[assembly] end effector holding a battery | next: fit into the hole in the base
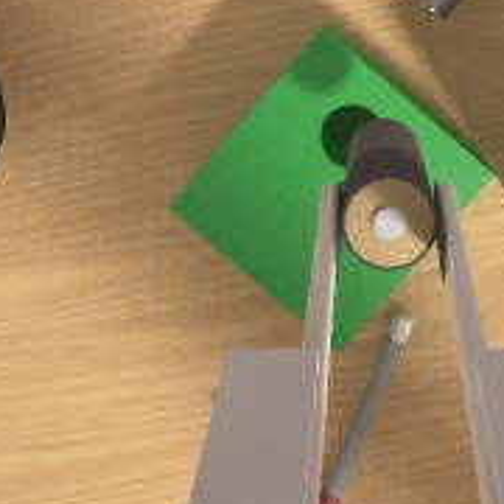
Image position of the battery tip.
[384, 153]

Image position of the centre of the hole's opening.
[352, 136]

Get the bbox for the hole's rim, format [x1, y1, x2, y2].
[319, 104, 384, 168]

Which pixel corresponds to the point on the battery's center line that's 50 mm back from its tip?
[387, 198]

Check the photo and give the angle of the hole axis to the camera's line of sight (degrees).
11 degrees

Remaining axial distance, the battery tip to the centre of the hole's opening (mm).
Hard to tell when looking along the axis: roughly 15 to 46 mm. A side view would settle it.

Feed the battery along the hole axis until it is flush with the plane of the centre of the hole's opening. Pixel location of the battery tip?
[382, 131]
